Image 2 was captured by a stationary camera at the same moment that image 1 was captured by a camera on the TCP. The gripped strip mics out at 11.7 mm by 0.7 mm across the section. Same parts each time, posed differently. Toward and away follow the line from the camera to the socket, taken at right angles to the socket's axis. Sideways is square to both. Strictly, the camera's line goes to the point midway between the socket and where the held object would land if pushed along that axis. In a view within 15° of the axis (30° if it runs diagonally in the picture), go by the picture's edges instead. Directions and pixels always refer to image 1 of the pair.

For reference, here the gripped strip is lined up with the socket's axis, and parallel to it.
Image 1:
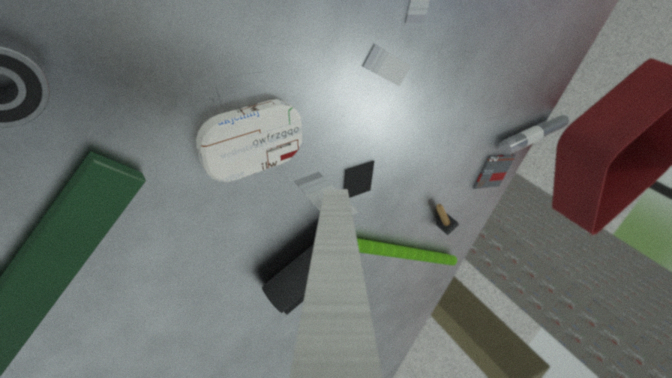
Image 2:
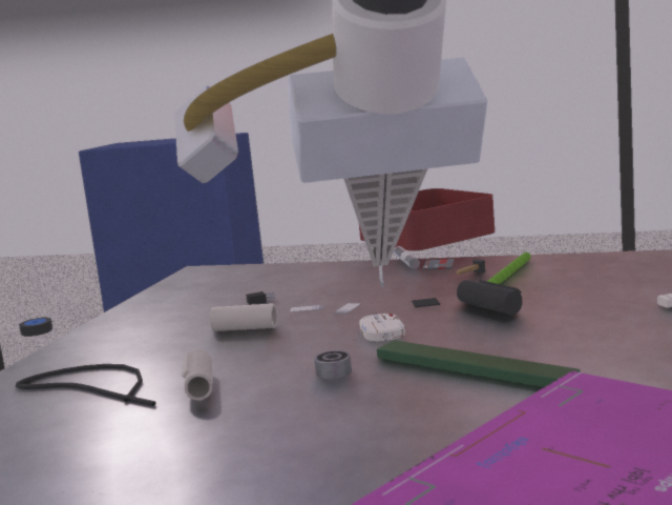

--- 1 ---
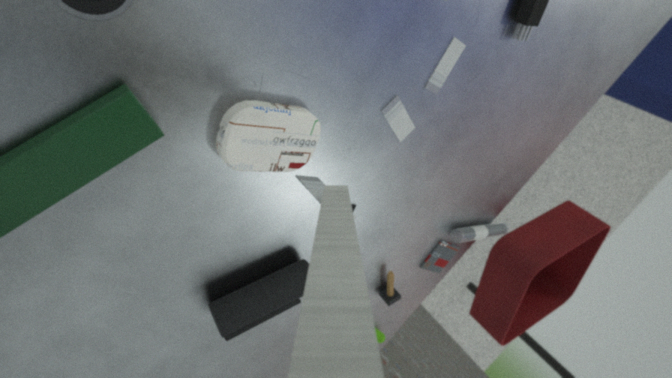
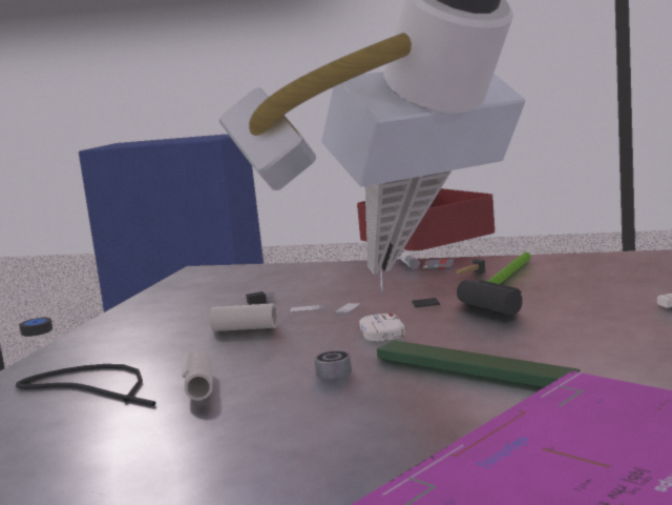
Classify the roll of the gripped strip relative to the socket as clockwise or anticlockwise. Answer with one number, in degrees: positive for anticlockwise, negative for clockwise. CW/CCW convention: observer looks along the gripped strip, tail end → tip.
-4
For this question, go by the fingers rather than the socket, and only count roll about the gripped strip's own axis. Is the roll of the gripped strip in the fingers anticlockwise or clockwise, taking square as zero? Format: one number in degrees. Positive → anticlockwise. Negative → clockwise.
-28
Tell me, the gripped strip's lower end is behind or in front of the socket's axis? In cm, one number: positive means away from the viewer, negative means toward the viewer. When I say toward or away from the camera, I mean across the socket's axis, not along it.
-0.49
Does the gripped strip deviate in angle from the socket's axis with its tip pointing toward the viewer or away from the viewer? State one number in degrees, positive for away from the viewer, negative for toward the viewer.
0
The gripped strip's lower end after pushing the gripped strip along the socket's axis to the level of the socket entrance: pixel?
(283, 151)
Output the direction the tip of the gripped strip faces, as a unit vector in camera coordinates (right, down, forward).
[-0.53, -0.55, 0.65]

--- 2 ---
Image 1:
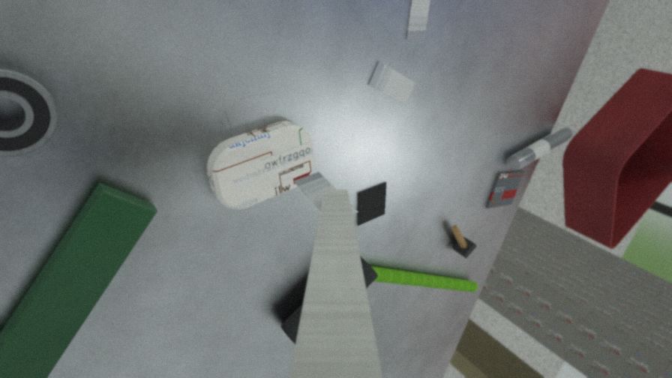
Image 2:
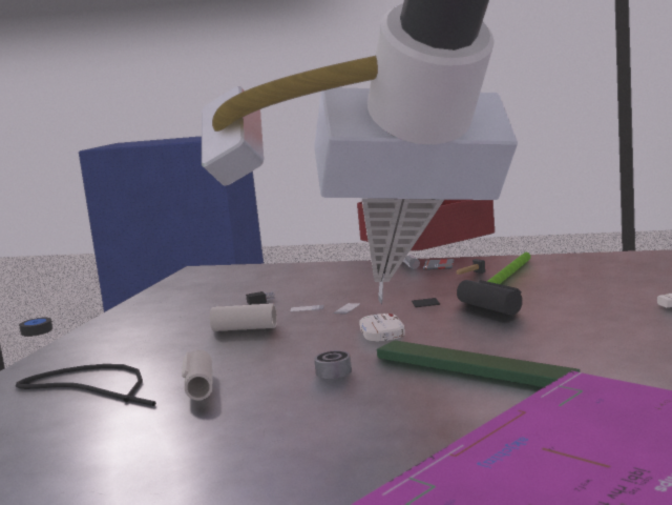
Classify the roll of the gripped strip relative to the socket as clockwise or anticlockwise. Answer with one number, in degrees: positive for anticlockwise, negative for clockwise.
1
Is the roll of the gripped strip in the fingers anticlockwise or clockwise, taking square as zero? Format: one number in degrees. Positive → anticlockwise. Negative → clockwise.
0
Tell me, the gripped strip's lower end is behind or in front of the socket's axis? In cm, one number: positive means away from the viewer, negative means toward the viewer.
-0.22
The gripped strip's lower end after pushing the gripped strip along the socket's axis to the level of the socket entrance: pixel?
(290, 165)
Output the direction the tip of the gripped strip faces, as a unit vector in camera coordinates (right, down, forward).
[-0.53, -0.54, 0.65]
